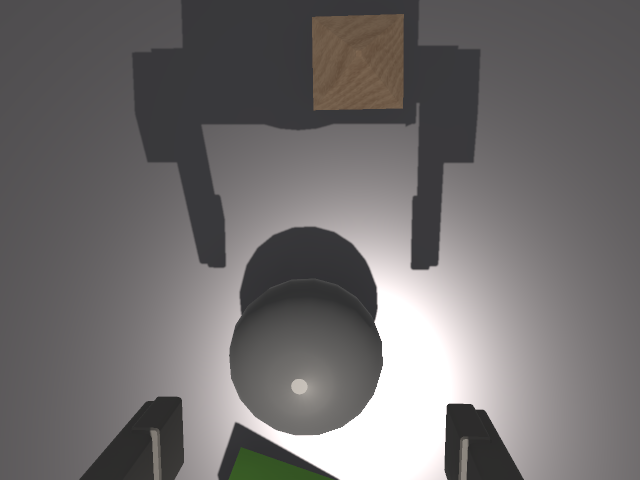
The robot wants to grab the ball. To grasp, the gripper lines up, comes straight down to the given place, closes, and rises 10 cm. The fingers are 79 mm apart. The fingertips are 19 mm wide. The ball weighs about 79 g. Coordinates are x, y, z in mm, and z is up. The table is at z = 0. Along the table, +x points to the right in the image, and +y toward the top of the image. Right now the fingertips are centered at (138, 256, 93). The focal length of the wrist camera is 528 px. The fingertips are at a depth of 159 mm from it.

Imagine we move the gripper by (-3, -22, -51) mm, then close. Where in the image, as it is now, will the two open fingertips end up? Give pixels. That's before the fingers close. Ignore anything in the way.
(217, 417) and (412, 423)

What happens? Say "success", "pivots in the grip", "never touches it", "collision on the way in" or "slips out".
slips out
